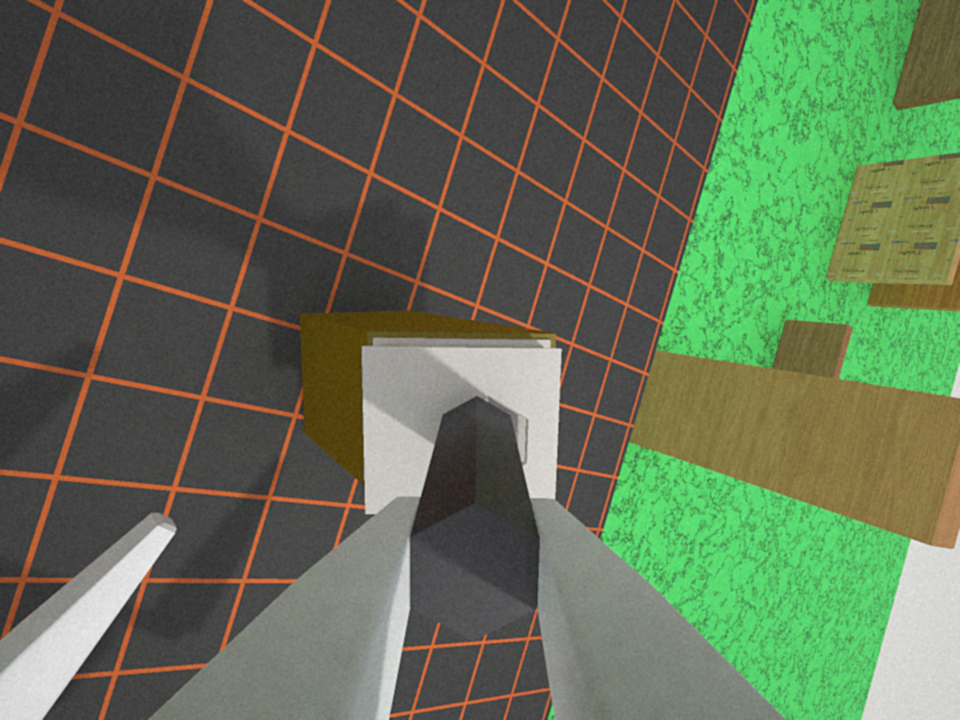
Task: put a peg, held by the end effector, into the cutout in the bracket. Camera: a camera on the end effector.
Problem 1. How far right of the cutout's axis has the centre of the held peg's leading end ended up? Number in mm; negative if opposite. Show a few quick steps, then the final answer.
Tip at [476, 433], cutout at [487, 441]
Gap along the axis ≈ 2.4 mm
Pushed straight in, it lands at [476, 431]
Its miss has a component of 9.9 px left
Scale that way ≈ 2.73 px/mm
Offset = 9.9 / 2.73 = 3.6 mm
So: -3.6
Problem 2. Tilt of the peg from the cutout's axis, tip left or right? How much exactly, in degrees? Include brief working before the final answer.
Tip at [476, 433]
50 mm back along its center line: [475, 487]
If it were straight, that would be at [481, 490]
The difference has a component of 5.6 px left
At about 3.73 px/mm, that's 5.6 / 3.73 = 1.5 mm
Its rear end leans asin(1.5 / 50) = 2° that way, so its tip points right
So: 2° right
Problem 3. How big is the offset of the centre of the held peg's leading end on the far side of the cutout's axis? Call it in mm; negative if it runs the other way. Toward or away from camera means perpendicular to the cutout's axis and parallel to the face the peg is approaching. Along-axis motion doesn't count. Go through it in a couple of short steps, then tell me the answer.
Tip at [476, 433], cutout at [487, 441]
Gap along the axis ≈ 2.4 mm
Pushed straight in, it lands at [476, 431]
Its miss has a component of 10.7 px closer to the camera
Scale that way ≈ 2.62 px/mm
Offset = 10.7 / 2.62 = 4.1 mm
So: -4.1
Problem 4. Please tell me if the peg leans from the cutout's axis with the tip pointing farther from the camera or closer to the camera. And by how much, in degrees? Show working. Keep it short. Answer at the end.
Tip at [476, 433]
50 mm back along its center line: [475, 487]
If it were straight, that would be at [481, 490]
The difference has a component of 3.8 px closer to the camera
At about 3.51 px/mm, that's 3.8 / 3.51 = 1.1 mm
Its rear end leans asin(1.1 / 50) = 1° that way, so its tip points farther from the camera
So: 1° farther
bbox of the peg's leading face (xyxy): [442, 397, 510, 468]
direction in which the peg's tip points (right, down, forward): [-0.01, -0.15, 0.99]
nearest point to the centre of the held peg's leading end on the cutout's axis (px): [487, 443]
